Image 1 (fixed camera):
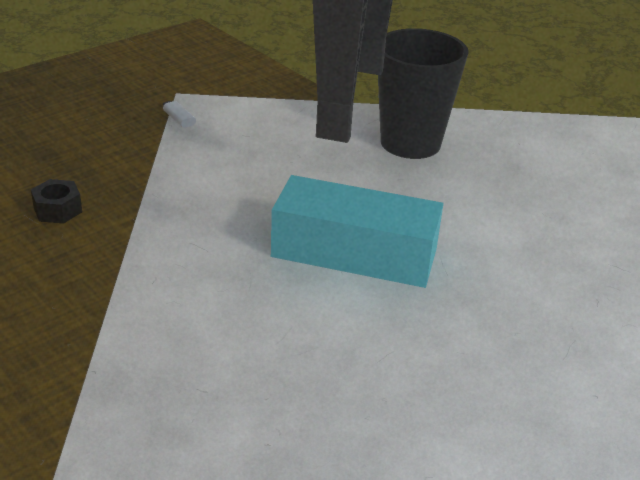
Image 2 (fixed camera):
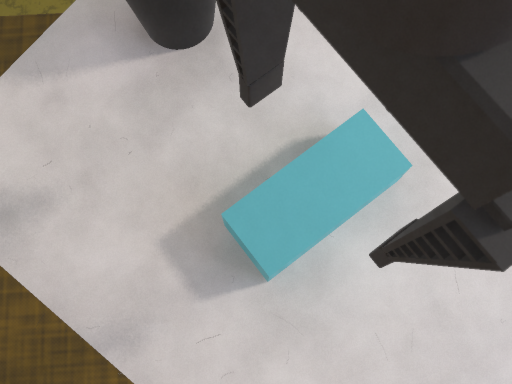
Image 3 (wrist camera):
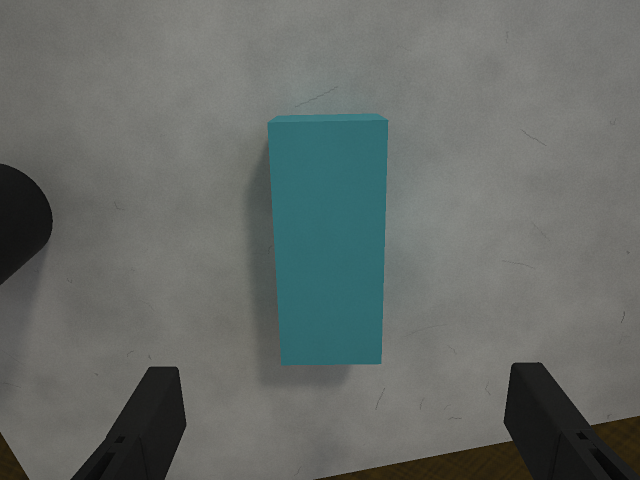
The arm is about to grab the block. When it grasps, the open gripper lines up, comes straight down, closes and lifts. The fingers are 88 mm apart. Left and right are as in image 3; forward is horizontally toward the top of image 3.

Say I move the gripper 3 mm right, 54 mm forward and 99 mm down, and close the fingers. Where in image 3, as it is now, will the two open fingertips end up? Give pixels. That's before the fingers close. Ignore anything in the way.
(244, 149) and (444, 145)

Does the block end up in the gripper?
Yes.

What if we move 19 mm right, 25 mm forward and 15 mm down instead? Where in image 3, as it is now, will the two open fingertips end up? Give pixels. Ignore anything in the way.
(256, 291) and (566, 287)

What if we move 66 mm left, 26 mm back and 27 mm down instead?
(27, 407) and (277, 405)
